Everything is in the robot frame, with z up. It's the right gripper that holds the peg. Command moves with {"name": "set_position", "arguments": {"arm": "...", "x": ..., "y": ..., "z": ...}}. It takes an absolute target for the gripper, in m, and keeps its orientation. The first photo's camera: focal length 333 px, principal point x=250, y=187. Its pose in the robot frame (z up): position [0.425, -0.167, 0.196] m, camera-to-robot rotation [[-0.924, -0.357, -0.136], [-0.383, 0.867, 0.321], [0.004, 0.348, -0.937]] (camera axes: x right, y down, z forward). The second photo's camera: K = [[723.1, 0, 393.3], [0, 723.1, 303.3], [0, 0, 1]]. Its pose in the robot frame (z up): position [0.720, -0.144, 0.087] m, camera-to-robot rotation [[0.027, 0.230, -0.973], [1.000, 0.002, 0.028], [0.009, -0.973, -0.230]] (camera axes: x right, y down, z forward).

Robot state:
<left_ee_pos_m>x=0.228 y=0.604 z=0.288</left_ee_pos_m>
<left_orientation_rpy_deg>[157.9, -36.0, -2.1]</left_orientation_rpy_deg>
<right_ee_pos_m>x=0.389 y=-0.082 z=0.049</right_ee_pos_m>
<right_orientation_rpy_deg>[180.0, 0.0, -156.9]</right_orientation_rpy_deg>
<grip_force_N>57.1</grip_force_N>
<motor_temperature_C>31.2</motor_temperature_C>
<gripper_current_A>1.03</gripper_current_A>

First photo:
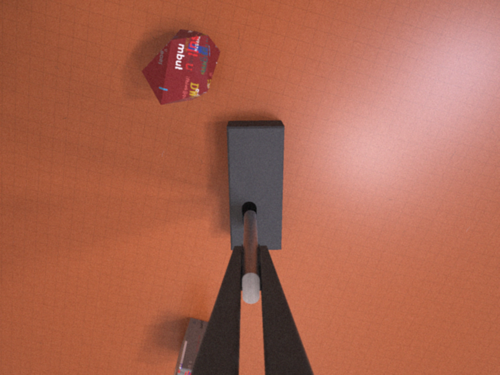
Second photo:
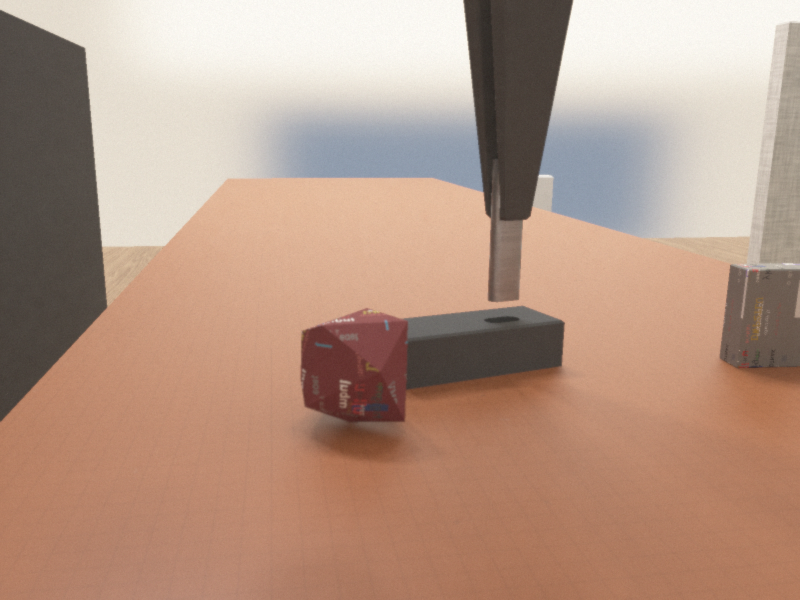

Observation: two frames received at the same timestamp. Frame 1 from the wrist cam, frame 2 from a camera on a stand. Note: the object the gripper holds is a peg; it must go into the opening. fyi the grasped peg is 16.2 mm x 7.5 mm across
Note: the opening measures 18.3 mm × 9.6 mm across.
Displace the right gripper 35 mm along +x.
{"name": "set_position", "arguments": {"arm": "right", "x": 0.424, "y": -0.082, "z": 0.049}}
